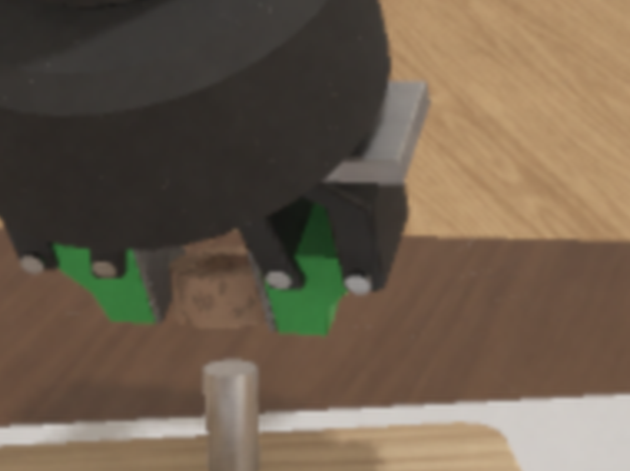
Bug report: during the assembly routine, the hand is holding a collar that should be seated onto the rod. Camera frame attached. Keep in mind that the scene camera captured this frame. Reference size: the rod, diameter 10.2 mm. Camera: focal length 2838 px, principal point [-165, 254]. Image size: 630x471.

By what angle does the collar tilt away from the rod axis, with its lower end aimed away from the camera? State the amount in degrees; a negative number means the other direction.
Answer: 0
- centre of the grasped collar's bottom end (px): [229, 312]
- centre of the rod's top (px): [229, 368]
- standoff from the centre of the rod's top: 11.5 mm
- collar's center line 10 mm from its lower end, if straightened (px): [227, 263]
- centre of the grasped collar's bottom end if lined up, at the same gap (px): [227, 311]
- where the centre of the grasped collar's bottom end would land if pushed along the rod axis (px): [232, 368]
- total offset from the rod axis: 0.6 mm
